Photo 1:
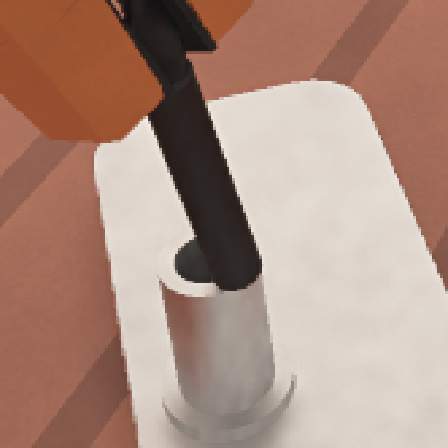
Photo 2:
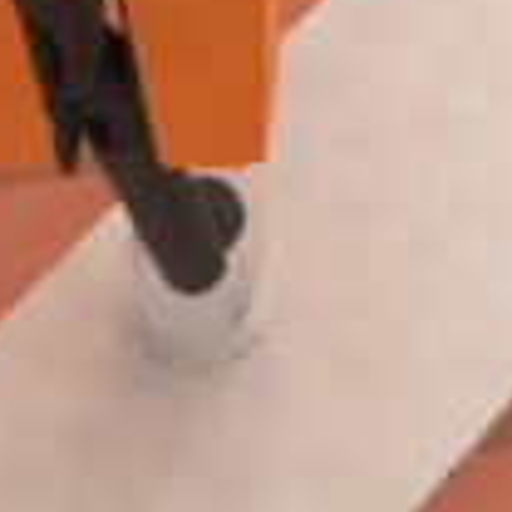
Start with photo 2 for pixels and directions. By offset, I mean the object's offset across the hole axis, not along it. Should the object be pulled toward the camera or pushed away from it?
pushed

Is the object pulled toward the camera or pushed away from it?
pulled

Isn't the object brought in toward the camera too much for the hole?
Yes

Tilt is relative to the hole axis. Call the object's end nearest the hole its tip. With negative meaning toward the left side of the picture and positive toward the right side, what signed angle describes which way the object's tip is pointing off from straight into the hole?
+11°
